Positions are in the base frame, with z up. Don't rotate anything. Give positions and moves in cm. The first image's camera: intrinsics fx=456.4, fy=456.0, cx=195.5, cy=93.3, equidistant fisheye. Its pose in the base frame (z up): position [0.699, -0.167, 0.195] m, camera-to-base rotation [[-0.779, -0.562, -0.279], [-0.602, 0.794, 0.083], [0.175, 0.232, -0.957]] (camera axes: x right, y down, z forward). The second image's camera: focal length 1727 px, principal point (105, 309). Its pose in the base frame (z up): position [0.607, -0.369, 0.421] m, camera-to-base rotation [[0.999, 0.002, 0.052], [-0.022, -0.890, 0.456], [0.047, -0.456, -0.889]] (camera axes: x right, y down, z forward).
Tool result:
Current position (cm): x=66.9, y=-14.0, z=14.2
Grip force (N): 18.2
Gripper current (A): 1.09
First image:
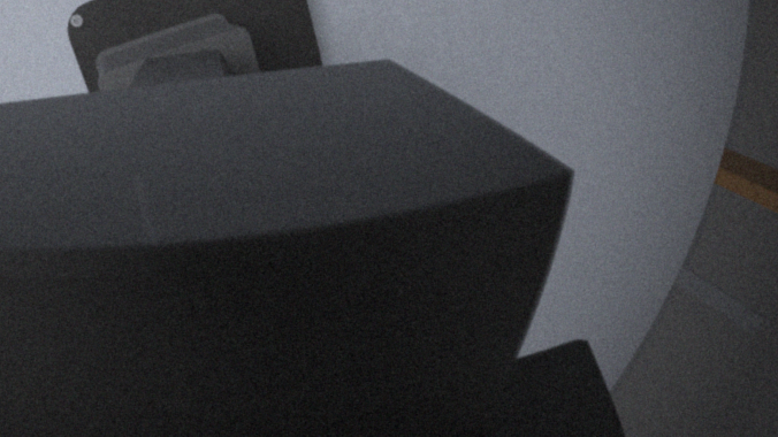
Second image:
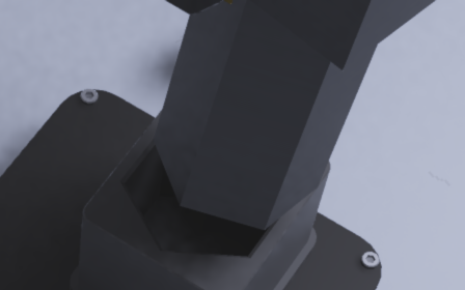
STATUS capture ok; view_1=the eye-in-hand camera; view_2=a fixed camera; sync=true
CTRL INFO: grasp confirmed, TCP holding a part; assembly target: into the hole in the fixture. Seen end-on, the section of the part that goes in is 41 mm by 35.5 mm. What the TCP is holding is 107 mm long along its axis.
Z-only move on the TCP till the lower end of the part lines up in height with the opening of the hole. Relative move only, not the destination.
x=0.0, y=0.0, z=-1.4
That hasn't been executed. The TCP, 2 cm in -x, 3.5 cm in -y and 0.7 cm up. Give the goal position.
x=64.9, y=-17.5, z=14.9
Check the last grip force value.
18.2 N
